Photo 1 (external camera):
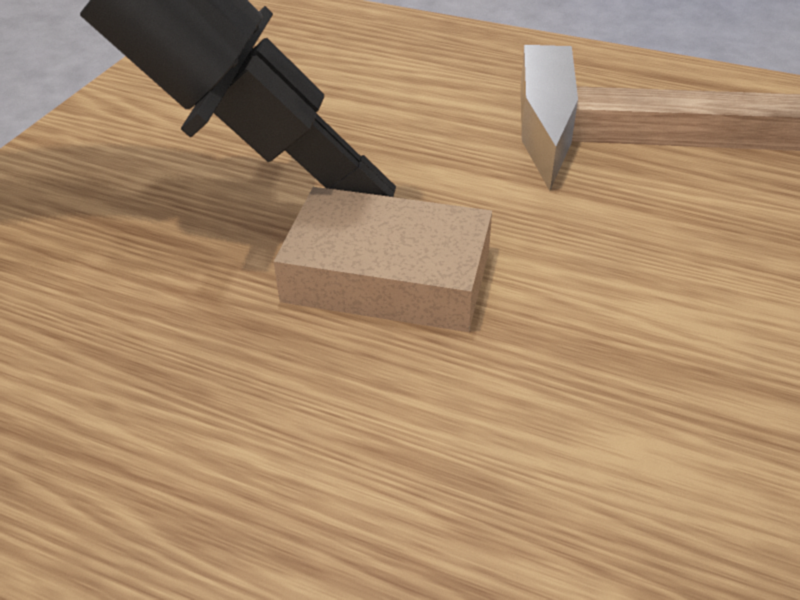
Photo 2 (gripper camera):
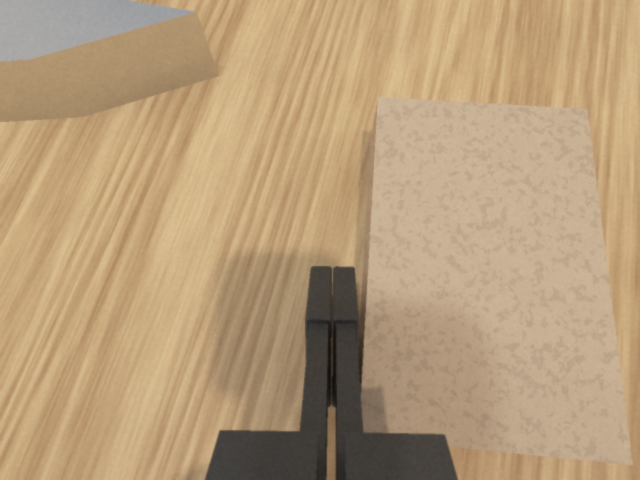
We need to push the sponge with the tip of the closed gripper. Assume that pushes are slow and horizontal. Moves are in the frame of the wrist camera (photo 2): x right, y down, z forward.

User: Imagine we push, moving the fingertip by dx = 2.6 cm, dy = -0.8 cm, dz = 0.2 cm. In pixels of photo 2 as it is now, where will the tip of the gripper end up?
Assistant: (424, 275)

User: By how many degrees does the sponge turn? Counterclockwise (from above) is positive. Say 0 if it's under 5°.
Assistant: 0
